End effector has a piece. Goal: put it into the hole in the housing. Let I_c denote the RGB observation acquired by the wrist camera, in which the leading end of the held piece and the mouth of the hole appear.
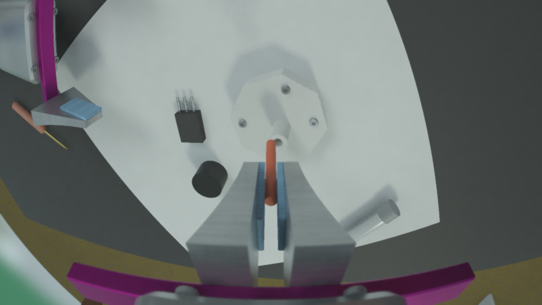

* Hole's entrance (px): [277, 142]
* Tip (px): [271, 143]
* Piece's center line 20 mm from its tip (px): [271, 169]
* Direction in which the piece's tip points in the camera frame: [0.00, -0.54, 0.84]
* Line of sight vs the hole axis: 32°
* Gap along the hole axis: 10 mm
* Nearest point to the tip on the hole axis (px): [275, 153]
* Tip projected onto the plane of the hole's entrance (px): [274, 133]
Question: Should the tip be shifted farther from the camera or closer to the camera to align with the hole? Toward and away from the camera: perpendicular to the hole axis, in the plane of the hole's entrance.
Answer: Farther
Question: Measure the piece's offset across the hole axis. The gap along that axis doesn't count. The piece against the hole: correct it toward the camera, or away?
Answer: away
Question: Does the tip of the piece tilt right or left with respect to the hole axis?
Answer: Left
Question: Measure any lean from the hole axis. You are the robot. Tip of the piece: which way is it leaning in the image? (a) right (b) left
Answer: b
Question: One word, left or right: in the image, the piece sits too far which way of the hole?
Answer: left
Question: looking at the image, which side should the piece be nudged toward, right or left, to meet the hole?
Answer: right
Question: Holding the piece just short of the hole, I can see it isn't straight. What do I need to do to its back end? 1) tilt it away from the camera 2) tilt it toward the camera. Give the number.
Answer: 1
